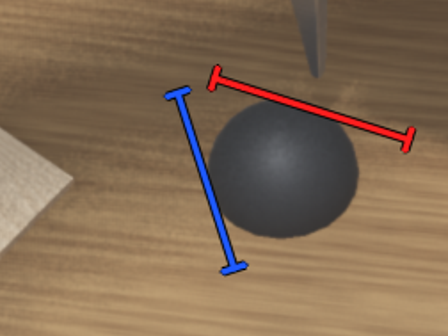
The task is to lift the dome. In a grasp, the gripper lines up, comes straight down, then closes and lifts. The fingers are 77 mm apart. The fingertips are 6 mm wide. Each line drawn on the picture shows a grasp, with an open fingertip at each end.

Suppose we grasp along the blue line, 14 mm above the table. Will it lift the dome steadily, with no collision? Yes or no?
No
